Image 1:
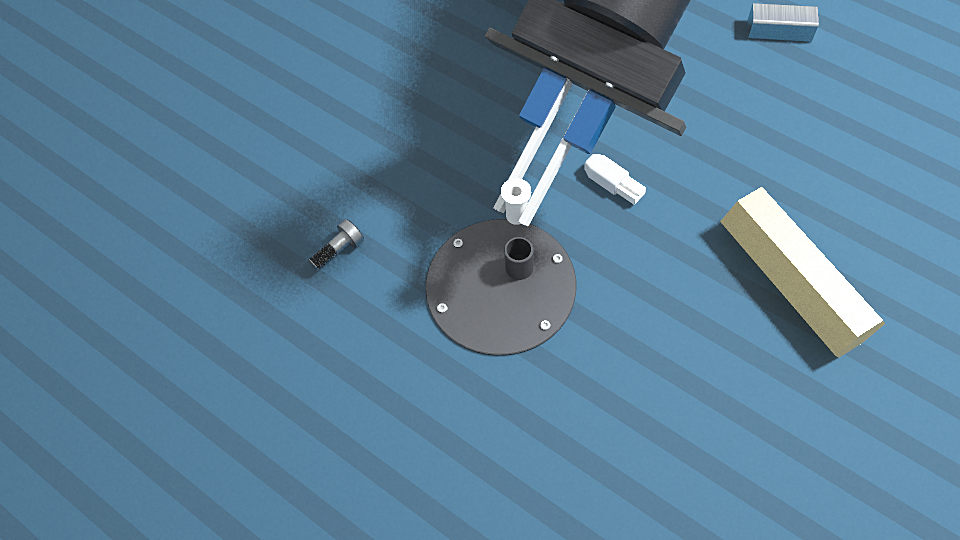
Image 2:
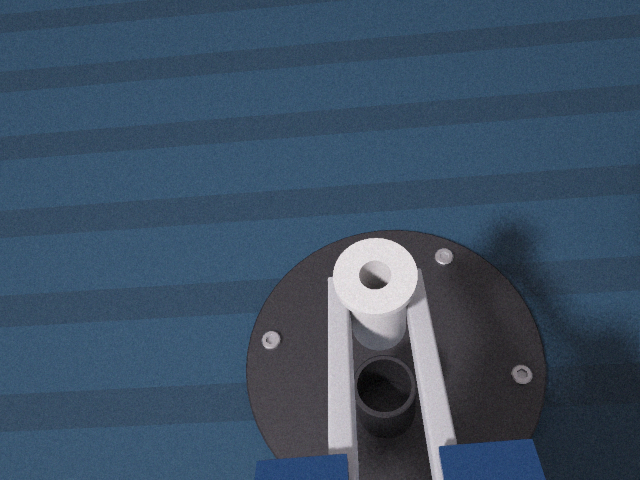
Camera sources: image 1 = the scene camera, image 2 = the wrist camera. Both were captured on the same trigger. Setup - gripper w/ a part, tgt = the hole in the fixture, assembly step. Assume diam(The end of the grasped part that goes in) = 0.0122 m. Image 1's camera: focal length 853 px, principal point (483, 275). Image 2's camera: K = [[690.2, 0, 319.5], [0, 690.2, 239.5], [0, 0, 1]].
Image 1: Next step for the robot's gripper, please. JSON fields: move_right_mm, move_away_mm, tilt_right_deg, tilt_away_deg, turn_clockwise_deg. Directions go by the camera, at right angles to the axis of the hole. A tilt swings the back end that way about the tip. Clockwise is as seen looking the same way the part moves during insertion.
{"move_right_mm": 0.5, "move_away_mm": 0.8, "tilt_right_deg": 0, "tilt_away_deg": 0, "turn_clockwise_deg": 0}
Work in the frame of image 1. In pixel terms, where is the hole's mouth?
(518, 249)
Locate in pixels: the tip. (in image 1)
(516, 215)
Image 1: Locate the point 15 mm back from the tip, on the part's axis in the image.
(516, 201)
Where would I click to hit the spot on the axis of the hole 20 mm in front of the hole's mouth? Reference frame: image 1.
(518, 233)
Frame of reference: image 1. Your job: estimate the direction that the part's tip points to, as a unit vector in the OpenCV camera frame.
[0.05, 0.45, 0.89]
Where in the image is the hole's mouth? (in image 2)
(384, 385)
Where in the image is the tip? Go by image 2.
(379, 324)
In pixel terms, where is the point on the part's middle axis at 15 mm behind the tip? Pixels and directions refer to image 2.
(376, 297)
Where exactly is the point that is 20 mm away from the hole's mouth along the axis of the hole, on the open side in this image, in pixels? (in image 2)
(382, 361)
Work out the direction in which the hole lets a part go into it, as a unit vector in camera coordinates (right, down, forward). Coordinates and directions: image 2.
[0.10, 0.49, 0.87]
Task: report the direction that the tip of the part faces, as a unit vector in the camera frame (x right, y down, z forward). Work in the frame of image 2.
[0.10, 0.49, 0.87]
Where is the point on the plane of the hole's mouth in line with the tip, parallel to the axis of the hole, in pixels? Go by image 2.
(383, 382)
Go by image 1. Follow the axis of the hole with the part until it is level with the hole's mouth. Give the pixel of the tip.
(518, 250)
